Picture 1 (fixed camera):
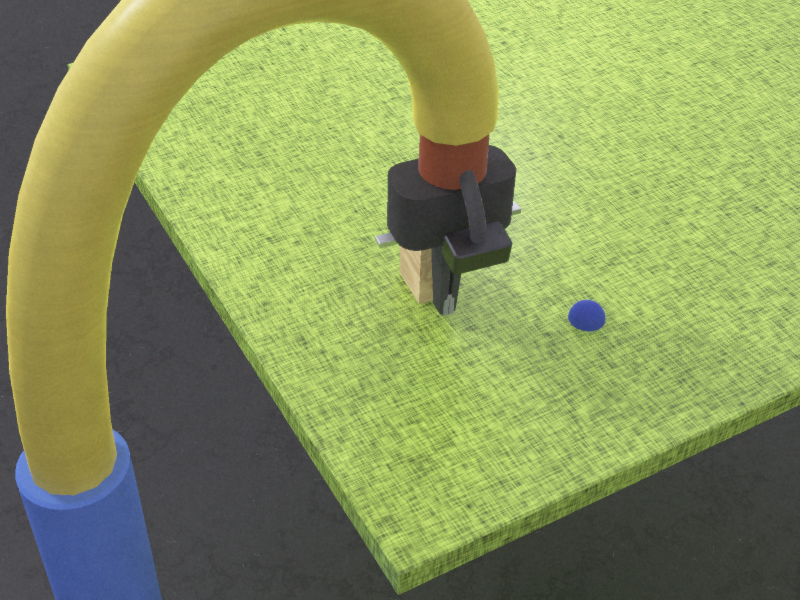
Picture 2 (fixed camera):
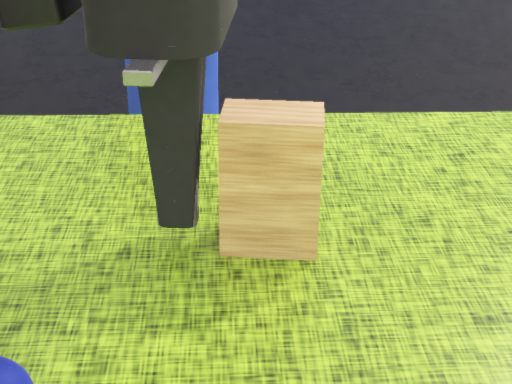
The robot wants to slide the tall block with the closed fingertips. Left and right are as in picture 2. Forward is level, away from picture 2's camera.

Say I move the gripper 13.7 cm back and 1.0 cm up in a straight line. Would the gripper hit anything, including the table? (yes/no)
no
